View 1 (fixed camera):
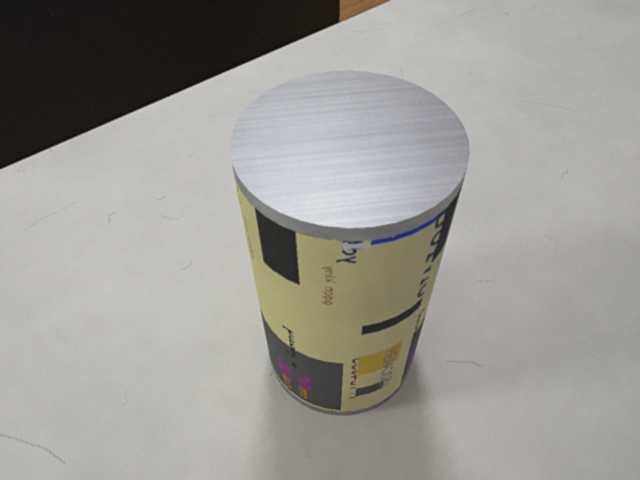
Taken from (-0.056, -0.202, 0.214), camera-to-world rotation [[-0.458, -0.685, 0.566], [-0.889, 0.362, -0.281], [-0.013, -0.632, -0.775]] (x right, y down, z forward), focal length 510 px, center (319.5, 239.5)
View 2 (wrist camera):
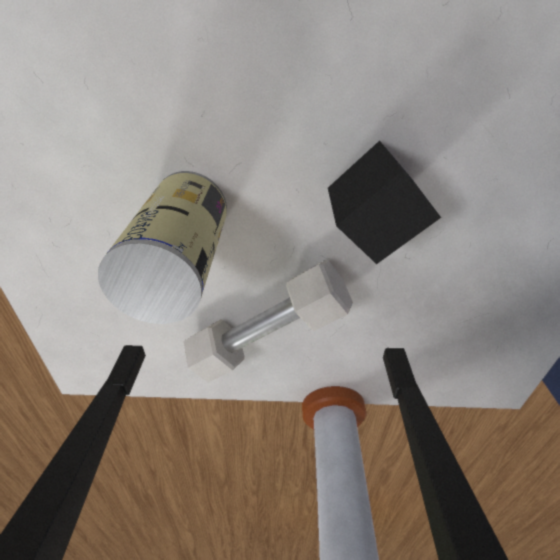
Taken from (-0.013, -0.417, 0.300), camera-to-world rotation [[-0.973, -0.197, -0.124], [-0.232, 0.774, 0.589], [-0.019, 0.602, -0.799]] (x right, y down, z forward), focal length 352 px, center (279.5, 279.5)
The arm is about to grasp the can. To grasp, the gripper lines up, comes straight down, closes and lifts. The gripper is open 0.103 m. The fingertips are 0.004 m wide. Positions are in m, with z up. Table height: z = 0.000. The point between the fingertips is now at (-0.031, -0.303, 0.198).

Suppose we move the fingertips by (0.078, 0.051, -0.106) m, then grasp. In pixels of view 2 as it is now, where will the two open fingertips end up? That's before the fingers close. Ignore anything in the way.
(82, 267) and (223, 268)

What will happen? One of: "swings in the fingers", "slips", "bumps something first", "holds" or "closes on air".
holds

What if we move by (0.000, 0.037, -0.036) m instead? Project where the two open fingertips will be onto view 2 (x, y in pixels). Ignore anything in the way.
(164, 345) and (343, 346)

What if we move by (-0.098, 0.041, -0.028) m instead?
(326, 387) and (499, 389)

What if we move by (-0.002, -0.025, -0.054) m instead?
(184, 239) and (384, 239)

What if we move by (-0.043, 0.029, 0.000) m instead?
(231, 403) and (440, 405)
